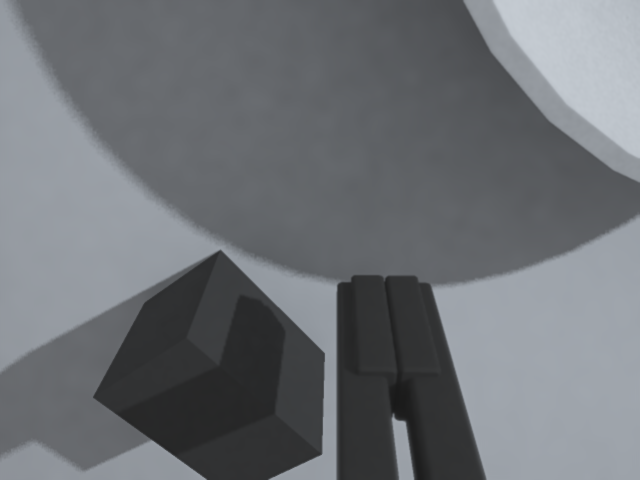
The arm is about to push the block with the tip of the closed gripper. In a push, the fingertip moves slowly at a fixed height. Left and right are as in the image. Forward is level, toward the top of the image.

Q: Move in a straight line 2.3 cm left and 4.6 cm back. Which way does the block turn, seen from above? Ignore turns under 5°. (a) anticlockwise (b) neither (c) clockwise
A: c

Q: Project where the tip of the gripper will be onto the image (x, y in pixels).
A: [281, 439]

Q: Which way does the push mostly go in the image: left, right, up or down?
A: down

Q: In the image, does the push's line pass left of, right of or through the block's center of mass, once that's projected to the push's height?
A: Right of it

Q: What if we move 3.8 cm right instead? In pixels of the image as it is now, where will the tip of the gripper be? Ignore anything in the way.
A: [566, 301]

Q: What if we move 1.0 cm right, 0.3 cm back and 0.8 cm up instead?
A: [436, 336]
